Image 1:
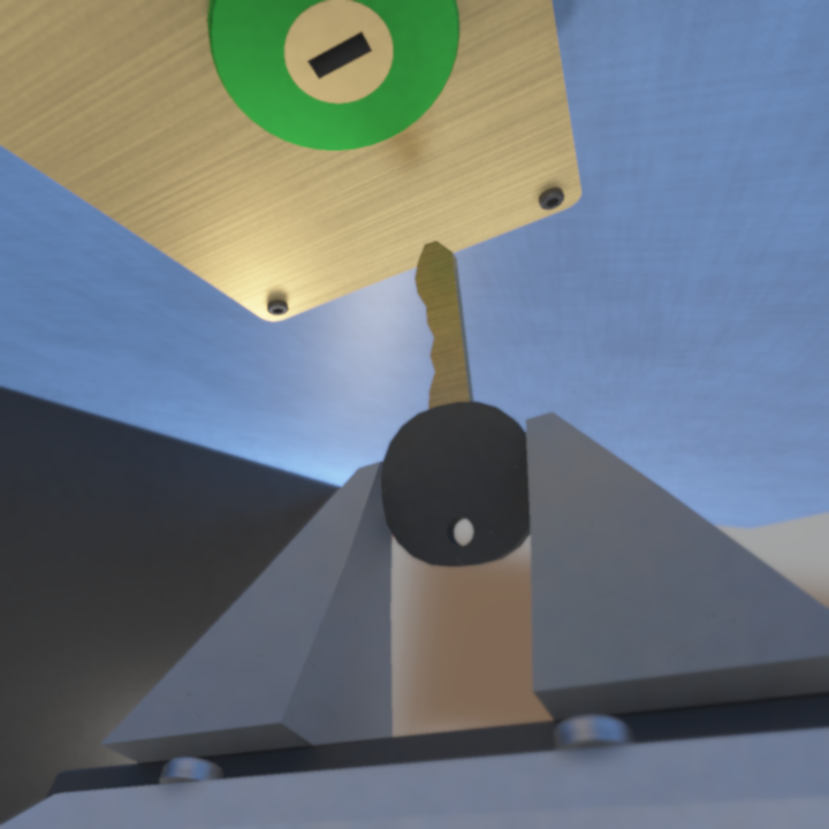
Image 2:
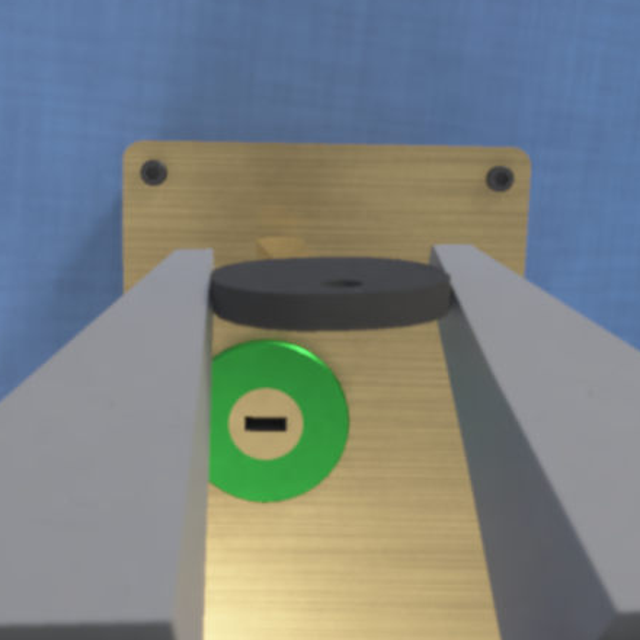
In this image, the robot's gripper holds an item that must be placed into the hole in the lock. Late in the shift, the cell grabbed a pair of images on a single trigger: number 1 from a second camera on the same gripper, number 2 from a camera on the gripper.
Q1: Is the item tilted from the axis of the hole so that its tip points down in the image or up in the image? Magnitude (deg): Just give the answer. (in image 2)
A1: 0°
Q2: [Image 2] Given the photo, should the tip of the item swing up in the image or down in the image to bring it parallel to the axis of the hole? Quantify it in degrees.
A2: 0°
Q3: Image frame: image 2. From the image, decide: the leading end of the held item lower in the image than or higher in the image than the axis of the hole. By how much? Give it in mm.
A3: 33.1 mm higher
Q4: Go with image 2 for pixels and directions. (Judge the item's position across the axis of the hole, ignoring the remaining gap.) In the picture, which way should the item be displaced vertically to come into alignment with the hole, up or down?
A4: Down
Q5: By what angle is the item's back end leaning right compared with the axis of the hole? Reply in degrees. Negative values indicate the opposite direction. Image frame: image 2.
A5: +6
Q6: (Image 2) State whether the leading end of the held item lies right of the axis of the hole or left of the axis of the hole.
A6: Right
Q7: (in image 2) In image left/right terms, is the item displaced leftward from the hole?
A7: No
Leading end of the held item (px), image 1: [433, 245]
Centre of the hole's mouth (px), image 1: [339, 55]
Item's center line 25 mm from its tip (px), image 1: [447, 381]
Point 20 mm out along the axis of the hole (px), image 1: [363, 185]
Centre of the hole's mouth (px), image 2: [265, 424]
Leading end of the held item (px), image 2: [276, 244]
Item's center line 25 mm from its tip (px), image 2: [301, 266]
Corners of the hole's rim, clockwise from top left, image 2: [244, 416], [287, 416], [286, 432], [244, 431]
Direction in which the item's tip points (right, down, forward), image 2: [-0.11, -0.11, 0.99]
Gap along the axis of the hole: 6.7 mm
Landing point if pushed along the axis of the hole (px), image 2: [275, 239]
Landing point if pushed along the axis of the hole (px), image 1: [425, 214]
